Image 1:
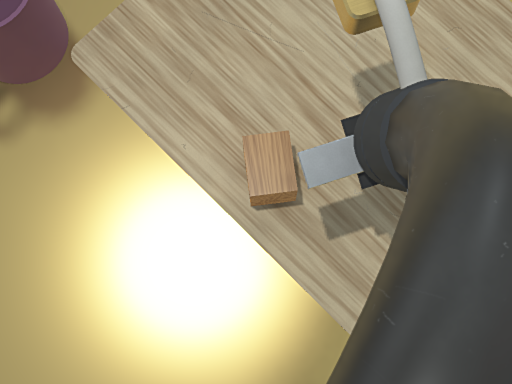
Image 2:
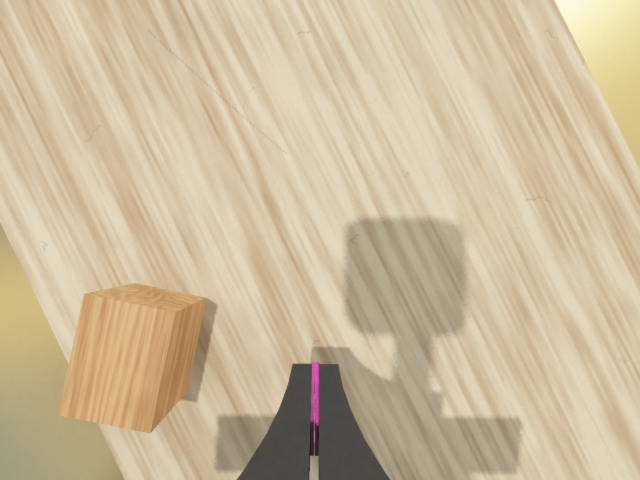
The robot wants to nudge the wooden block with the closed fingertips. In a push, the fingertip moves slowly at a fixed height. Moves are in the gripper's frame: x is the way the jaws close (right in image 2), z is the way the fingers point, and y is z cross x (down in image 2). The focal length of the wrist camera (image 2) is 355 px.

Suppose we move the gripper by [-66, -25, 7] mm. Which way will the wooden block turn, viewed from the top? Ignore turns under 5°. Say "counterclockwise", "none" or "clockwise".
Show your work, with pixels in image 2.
The push goes from [315, 376] to [132, 303].
In image 2, it goes mostly left.
The center of mass is at [141, 348]. Projected to the push's height, it's at [123, 359].
The push's line passes above the center of mass.
Pushing left, above the center of mass, turns it counterclockwise.
Answer: counterclockwise

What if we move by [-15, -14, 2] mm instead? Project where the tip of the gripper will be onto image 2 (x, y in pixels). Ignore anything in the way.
[273, 337]

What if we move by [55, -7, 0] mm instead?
[468, 360]

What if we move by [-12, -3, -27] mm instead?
[272, 428]

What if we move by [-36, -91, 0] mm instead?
[196, 106]
